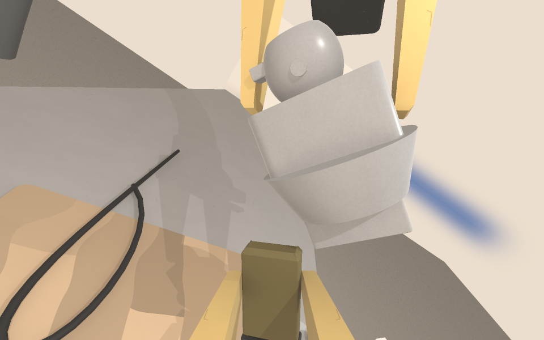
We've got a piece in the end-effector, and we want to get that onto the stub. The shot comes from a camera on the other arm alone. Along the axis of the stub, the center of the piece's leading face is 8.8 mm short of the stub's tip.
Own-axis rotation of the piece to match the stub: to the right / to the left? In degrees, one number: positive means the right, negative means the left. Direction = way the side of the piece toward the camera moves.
5.3

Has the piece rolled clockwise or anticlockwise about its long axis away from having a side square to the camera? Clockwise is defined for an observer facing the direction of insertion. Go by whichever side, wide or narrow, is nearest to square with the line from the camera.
clockwise

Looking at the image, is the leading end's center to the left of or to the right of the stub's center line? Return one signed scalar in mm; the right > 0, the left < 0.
33.0

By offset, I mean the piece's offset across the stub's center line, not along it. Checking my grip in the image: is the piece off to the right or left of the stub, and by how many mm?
Right, 33.0 mm

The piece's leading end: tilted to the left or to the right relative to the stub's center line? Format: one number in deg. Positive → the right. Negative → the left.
21.6

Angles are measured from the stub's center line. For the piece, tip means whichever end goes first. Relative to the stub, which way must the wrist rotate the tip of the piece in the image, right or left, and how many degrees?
Left, 21.6 degrees
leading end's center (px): (359, 228)
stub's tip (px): (272, 246)
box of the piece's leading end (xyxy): [313, 207, 414, 250]
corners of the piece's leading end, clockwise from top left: (320, 225), (402, 207), (414, 232), (313, 250)
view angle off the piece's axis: 64.7 degrees
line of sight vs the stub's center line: 62.3 degrees
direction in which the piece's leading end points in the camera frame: [0.36, 0.93, 0.12]
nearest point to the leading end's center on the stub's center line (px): (272, 225)
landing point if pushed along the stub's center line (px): (358, 249)
